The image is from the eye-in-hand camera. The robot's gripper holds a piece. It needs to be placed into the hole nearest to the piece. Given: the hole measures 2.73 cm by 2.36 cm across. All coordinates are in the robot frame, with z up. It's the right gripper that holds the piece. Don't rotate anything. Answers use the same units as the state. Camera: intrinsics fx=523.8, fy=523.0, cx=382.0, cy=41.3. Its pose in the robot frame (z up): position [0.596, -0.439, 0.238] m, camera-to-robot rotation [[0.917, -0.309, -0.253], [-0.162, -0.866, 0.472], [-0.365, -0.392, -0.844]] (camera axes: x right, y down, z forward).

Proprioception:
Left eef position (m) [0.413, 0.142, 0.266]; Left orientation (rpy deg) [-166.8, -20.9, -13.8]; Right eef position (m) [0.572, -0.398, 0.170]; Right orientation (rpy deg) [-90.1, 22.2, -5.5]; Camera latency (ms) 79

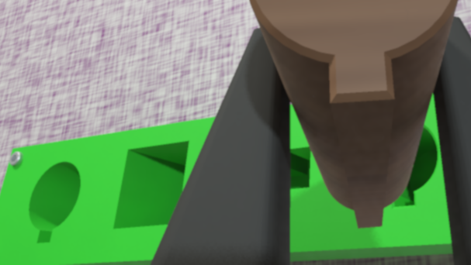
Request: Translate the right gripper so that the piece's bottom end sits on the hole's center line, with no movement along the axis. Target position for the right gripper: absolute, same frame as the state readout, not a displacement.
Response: [0.572, -0.388, 0.170]
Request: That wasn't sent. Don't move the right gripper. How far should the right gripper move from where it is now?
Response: [0.000, 0.000, 0.000]
